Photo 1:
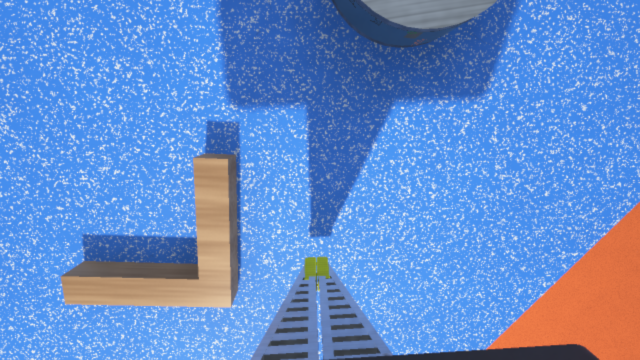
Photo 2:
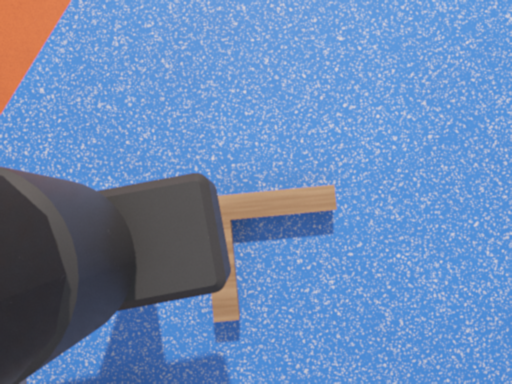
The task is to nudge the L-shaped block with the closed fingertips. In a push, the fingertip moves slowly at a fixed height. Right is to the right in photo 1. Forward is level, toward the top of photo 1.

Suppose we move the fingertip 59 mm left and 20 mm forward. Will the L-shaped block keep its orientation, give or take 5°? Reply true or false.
false
